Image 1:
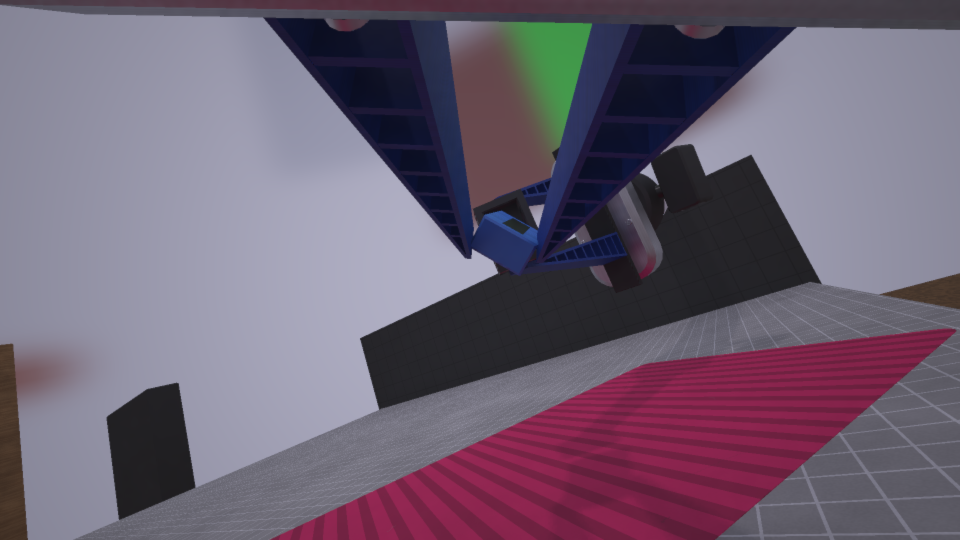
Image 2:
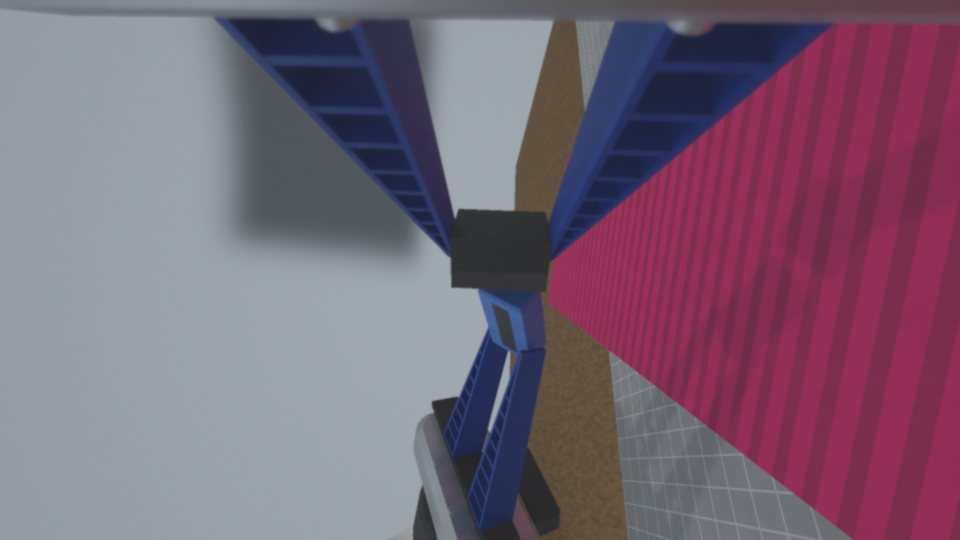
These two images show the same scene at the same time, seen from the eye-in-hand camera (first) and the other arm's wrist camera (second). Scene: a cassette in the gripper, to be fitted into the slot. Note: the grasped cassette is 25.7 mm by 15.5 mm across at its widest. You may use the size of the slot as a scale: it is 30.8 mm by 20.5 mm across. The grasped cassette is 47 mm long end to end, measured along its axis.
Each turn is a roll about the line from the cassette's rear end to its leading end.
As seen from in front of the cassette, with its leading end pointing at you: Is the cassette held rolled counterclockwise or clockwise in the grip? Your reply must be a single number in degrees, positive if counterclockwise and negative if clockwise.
25
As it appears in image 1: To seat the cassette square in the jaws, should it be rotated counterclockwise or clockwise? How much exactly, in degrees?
25 degrees counterclockwise
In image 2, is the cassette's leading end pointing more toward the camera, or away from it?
toward
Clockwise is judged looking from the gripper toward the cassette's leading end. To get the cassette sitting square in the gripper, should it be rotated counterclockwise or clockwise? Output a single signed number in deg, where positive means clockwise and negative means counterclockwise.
-25
